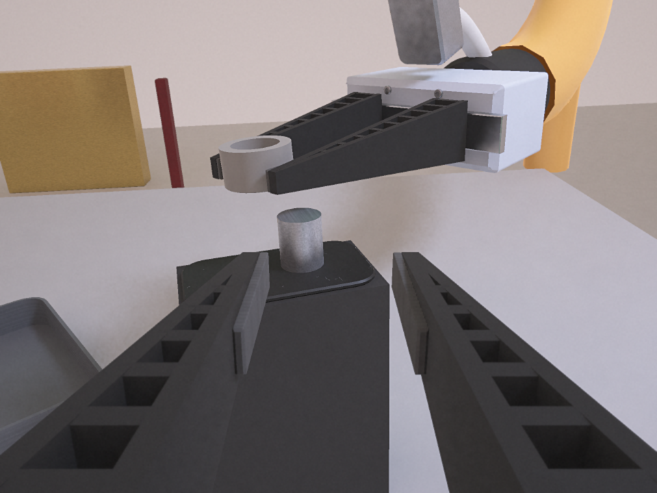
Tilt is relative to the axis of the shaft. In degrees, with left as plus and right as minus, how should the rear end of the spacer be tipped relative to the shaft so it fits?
-2°

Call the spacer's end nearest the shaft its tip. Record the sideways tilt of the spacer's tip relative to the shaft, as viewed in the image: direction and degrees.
Right, 2°

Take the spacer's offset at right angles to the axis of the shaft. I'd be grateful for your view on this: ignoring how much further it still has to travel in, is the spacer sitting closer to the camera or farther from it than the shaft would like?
farther

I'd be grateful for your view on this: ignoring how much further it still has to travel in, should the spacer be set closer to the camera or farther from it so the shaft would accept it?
closer

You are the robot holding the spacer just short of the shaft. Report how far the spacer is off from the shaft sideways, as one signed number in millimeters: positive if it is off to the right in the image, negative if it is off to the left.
-15.5 mm

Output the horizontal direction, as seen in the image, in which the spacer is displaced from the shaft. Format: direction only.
left

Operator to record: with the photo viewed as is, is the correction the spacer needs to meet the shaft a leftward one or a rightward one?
Rightward
